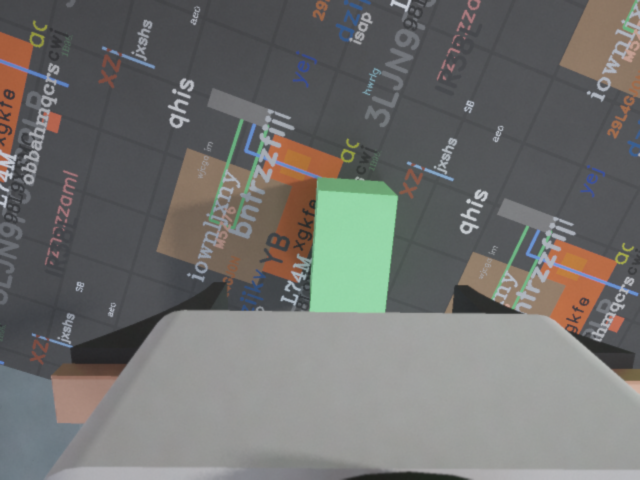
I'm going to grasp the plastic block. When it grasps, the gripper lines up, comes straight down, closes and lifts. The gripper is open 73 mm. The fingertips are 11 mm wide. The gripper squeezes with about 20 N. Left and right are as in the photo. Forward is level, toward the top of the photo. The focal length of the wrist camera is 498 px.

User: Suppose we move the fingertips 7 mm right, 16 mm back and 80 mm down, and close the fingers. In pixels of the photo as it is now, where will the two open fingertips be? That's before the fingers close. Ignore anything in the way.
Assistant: (271, 267) and (420, 269)

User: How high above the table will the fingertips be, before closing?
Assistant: 13 mm

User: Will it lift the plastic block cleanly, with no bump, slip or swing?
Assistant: Yes.

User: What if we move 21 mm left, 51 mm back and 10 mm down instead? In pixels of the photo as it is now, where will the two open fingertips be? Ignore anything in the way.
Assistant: (181, 417) and (380, 418)

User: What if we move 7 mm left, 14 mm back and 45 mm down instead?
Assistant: (229, 289) and (403, 291)

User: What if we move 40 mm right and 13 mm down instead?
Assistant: (348, 283) and (556, 286)

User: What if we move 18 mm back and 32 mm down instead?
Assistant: (243, 310) and (428, 313)

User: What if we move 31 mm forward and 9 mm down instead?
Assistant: (228, 198) and (451, 201)

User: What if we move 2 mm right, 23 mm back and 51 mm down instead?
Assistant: (254, 303) and (422, 306)

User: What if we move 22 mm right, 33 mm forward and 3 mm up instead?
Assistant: (296, 196) and (536, 200)

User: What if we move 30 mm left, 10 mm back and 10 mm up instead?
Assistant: (125, 341) and (362, 343)
